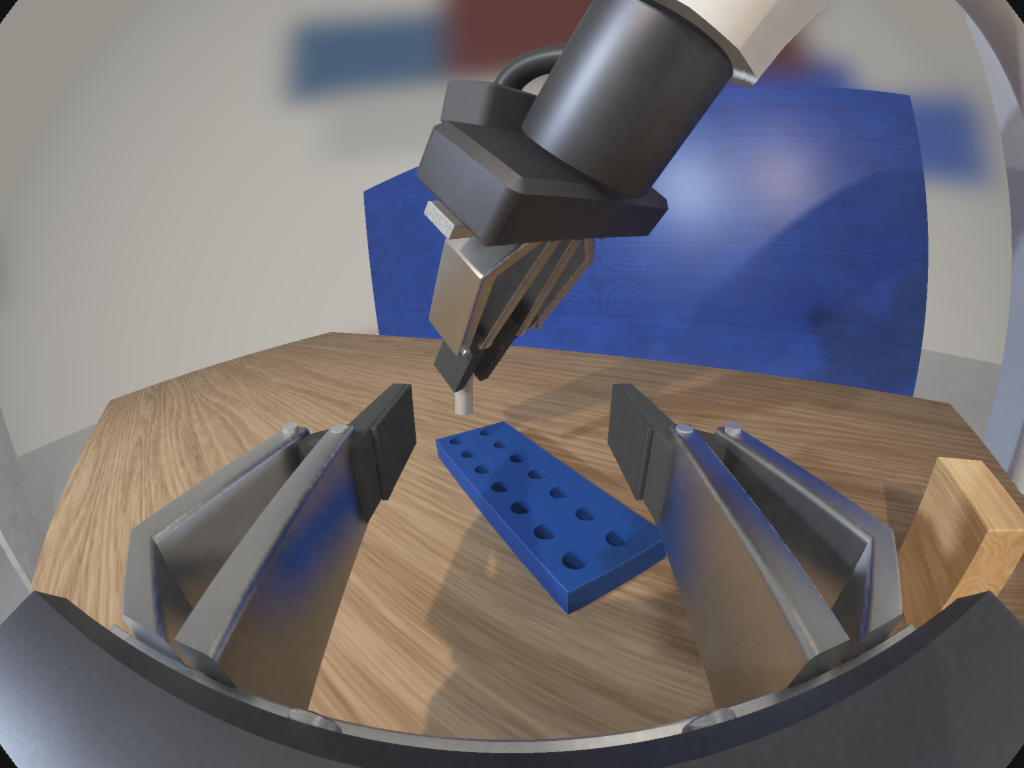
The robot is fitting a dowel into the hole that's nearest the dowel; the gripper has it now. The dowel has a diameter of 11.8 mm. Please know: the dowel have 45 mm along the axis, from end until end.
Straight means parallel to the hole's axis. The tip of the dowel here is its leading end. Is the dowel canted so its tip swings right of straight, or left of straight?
Left
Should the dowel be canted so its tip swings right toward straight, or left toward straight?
Right
